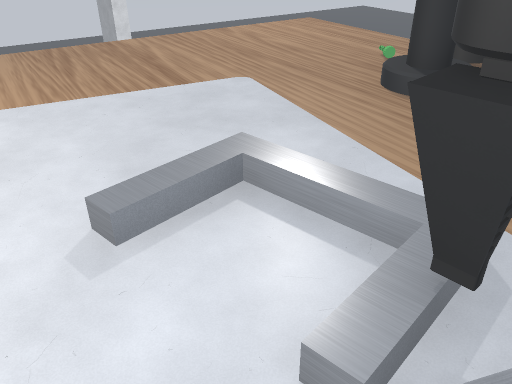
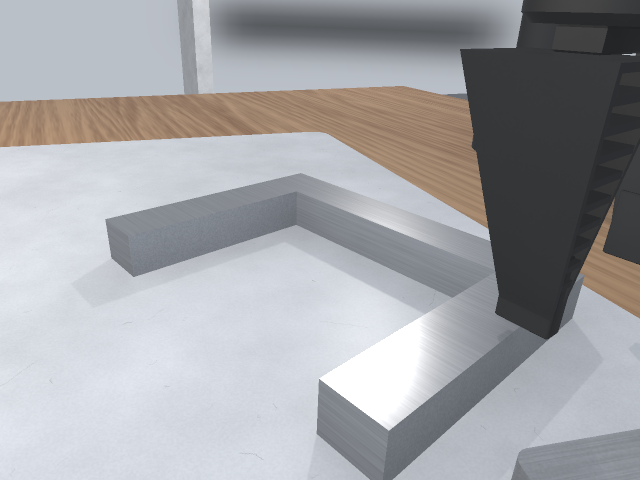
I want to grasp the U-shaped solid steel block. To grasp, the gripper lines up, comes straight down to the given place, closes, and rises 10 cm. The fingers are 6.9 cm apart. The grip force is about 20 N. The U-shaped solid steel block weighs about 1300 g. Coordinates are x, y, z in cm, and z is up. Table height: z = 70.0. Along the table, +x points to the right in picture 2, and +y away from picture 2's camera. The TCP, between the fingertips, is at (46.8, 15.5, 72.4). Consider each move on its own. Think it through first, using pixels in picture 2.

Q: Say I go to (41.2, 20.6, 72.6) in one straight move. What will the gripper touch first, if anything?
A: Path of the gripper's tip: (583, 286) to (402, 221)
Height above the table: 2.4 cm to 2.6 cm
Nothing is in the way.
Answer: Nothing

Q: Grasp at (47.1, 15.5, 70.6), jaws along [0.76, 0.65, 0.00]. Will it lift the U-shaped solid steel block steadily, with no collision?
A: Open fingertips: (533, 367) and (617, 298)
Their height above the table: 0.6 cm
Way in: a finger hits the U-shaped solid steel block at (512, 333).
Answer: No
